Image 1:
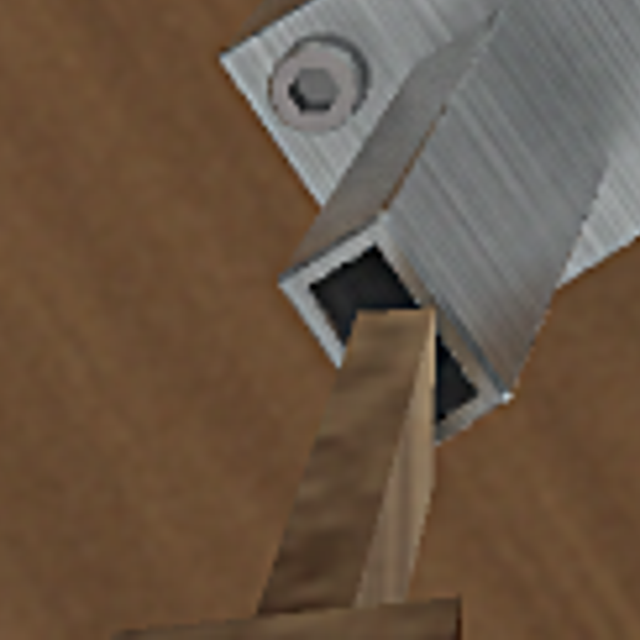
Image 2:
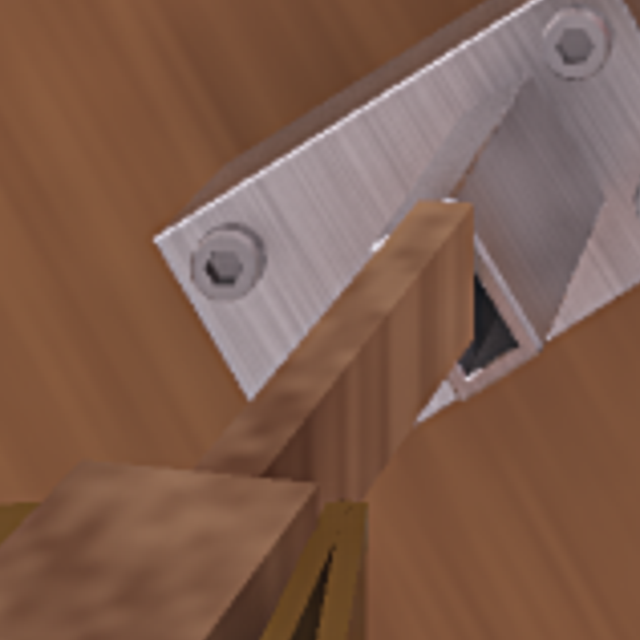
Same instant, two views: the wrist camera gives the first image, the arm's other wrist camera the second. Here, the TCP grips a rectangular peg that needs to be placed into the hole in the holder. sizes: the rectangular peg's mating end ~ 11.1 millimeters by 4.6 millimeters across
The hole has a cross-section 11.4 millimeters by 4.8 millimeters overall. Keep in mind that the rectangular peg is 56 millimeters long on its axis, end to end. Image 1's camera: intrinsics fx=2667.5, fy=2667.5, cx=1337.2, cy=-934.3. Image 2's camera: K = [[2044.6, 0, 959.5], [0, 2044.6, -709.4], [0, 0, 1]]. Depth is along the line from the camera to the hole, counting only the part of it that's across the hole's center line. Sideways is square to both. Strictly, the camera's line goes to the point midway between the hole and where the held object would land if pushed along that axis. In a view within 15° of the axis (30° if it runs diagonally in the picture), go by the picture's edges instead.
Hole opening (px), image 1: (392, 341)
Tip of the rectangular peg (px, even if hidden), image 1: (395, 398)
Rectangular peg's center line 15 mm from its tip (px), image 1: (361, 519)
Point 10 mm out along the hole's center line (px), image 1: (344, 433)
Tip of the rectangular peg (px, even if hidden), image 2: (448, 266)
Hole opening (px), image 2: (455, 301)
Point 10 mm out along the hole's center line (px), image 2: (424, 358)
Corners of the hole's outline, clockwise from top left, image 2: (393, 256), (444, 224), (517, 345), (466, 378)
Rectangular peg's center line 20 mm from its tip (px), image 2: (340, 409)
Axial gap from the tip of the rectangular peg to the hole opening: 0.9 mm
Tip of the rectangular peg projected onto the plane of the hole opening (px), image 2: (451, 261)
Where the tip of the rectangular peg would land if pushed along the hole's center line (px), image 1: (399, 390)
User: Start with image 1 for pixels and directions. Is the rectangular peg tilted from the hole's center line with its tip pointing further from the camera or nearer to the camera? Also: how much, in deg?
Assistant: 8° further
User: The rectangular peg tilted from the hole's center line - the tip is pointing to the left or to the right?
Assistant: Left
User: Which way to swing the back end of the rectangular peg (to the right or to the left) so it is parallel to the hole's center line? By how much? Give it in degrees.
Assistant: 5° left
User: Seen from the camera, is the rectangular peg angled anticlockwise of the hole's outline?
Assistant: No
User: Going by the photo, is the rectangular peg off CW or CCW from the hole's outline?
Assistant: It's off 33° CW.
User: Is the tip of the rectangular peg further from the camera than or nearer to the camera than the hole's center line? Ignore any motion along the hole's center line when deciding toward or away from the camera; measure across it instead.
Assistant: Further
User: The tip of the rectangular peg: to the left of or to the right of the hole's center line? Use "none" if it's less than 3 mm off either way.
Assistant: none
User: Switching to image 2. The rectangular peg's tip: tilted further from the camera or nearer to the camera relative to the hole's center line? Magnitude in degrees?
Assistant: 8° nearer
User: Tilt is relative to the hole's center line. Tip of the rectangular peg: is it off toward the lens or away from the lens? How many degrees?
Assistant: Toward the lens, 8°
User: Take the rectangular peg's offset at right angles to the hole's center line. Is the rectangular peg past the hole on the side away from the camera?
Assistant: No
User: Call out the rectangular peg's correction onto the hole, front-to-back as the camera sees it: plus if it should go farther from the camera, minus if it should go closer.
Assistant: +2.5 mm
